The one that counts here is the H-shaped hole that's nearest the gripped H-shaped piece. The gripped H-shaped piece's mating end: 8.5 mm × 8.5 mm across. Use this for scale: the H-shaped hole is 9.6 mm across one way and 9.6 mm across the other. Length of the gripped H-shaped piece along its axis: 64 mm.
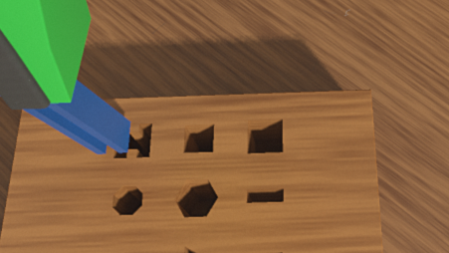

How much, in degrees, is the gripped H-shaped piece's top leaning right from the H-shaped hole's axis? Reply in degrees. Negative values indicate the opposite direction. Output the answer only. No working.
-9

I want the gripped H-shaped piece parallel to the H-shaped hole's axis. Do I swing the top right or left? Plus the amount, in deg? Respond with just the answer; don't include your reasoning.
right, 9 degrees

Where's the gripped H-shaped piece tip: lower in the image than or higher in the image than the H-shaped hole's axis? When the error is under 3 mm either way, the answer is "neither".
neither

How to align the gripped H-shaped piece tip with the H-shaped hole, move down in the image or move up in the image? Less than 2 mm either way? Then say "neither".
neither

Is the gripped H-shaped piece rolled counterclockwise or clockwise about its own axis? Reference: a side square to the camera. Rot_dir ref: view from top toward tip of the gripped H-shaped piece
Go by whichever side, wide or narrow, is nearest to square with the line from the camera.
counterclockwise

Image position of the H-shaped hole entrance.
(133, 140)

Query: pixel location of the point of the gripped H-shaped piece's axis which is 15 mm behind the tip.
(85, 118)

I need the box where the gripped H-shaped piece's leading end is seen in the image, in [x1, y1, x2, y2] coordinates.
[97, 122, 130, 154]

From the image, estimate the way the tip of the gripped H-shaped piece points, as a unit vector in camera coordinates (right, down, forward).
[0.18, 0.38, 0.91]

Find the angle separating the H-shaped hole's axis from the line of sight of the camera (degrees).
26 degrees

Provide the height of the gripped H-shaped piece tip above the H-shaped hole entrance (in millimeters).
2.6 mm
